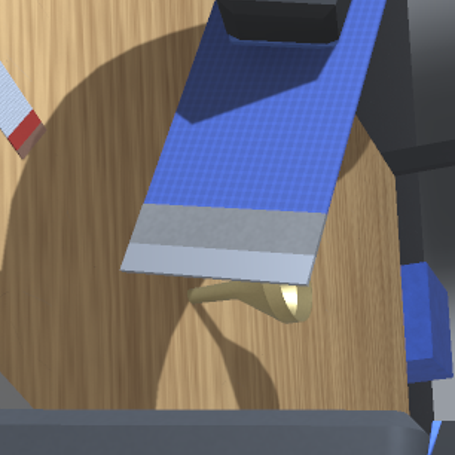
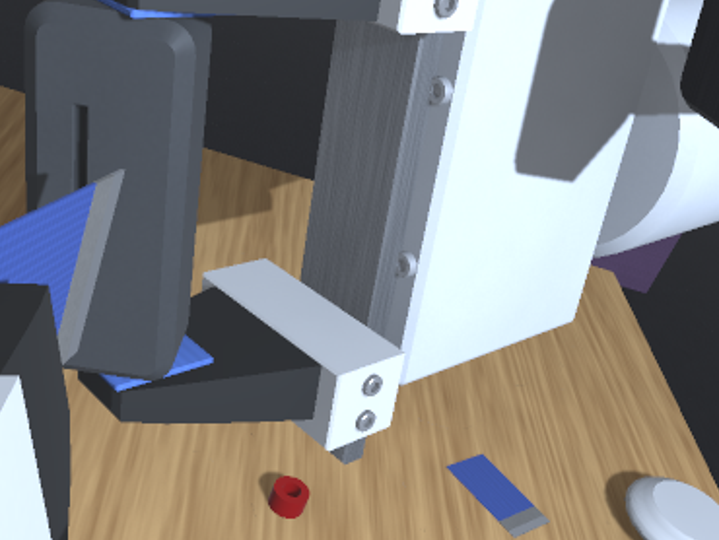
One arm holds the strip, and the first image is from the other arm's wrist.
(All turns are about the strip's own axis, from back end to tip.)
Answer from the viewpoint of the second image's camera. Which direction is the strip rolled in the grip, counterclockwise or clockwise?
clockwise

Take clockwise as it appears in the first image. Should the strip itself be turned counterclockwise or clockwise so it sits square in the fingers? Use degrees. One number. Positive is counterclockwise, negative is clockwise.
-18

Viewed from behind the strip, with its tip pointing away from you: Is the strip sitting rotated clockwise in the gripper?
yes

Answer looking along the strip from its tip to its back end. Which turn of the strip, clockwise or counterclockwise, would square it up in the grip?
clockwise
